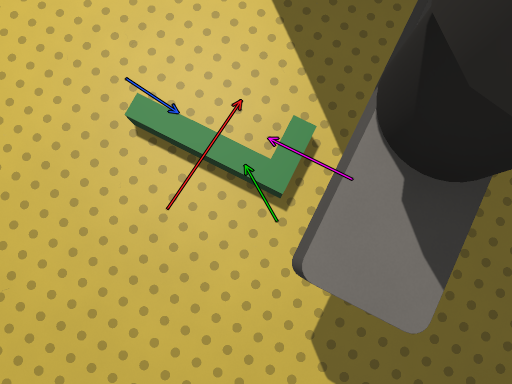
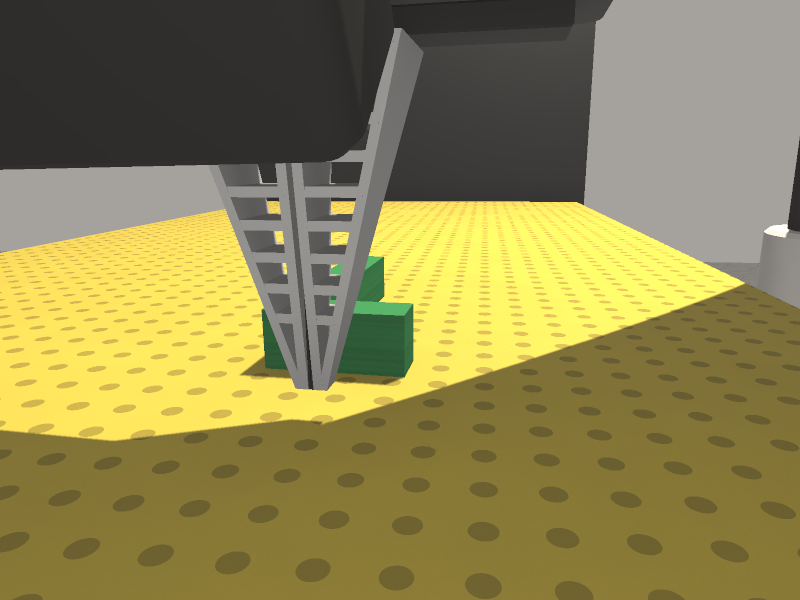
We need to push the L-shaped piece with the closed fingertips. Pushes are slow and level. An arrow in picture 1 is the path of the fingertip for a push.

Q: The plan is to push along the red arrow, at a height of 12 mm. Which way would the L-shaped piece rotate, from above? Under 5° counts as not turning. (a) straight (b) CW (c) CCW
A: b
